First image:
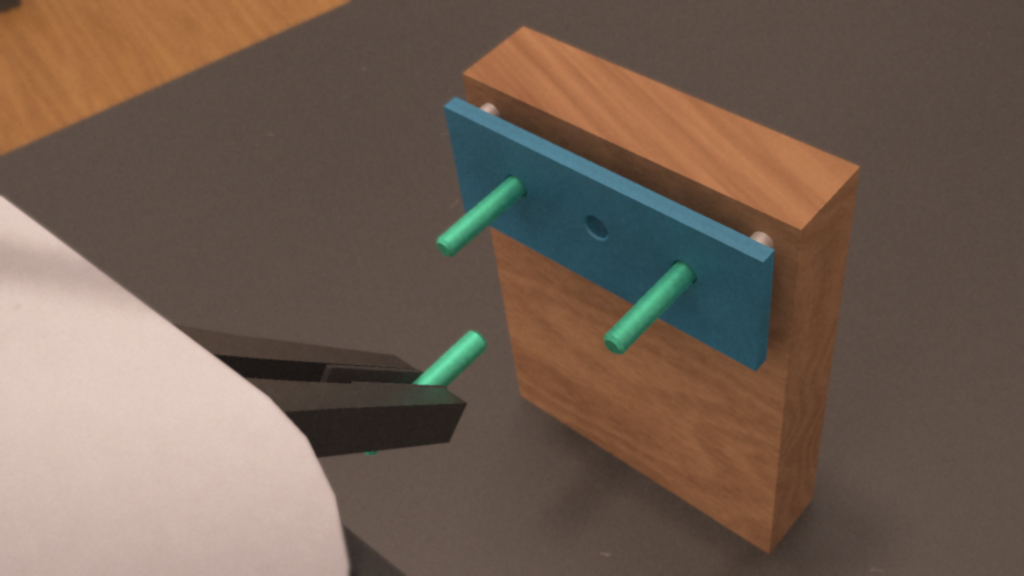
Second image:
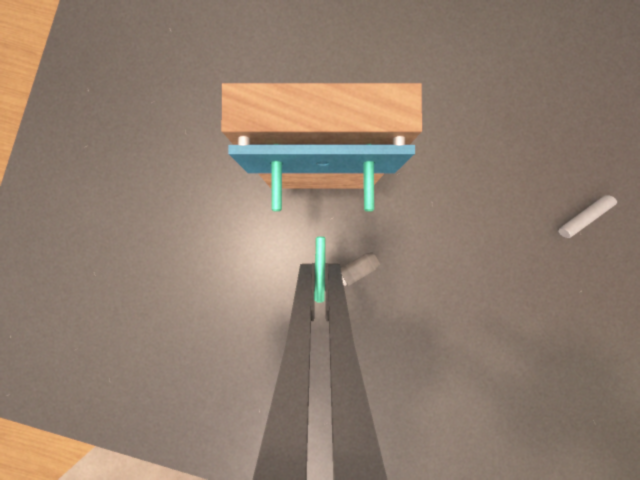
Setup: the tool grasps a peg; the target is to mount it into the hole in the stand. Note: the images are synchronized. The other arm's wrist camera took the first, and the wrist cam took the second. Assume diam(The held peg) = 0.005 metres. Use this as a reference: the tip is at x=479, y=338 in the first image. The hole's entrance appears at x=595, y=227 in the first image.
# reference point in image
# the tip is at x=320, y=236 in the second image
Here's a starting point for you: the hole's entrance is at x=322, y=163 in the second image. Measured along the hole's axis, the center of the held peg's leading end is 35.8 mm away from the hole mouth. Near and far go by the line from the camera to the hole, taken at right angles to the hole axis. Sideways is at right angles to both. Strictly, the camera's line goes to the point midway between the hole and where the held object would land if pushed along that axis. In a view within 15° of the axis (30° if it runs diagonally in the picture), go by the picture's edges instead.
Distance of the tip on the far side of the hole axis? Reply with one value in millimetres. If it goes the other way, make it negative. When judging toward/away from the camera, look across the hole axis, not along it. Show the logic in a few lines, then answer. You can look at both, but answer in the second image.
The second image: tip at x=320, y=236, hole at x=322, y=163
The first image: tip at x=479, y=338, hole at x=595, y=227
Let g be the gap along the axis, d the offset away from the second image's camera, and s the offset to the right in the second image
s ≈ -1.1 mm
In the second image it looks 34.9 mm out along the axis: 0.96 g + 0.29 d = 34.9
In the first image it looks 0.3 mm across the axis (down is positive): 0.56 d + 0.83 s = 0.3
Solving: g = 35.7 mm, d = 2.2 mm
Answer: 2.2

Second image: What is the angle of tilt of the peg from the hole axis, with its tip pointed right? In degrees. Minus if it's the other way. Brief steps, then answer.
Tip at x=320, y=236
30 mm back along its center line: x=319, y=296
If it were straight, that would be at x=320, y=297
The difference has a component of 1.1 px left
At about 2.02 px/mm, that's 1.1 / 2.02 = 0.5 mm
Its rear end leans asin(0.5 / 30) = 1° that way, so its tip points right
Answer: 1

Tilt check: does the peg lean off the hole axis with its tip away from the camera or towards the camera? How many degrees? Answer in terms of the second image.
1 deg towards

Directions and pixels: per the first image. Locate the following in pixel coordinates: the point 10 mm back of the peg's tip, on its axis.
x=445, y=370

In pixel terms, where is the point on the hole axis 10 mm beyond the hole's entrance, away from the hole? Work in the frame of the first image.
x=565, y=256

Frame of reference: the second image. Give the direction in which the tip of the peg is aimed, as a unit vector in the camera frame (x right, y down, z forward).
[0.02, -1.00, 0.00]

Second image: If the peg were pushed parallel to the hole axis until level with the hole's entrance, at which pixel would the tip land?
x=320, y=164

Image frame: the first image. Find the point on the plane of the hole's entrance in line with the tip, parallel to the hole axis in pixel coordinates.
x=592, y=233

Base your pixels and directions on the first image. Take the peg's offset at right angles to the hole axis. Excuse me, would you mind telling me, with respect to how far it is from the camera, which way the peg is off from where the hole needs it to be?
Too far from the camera
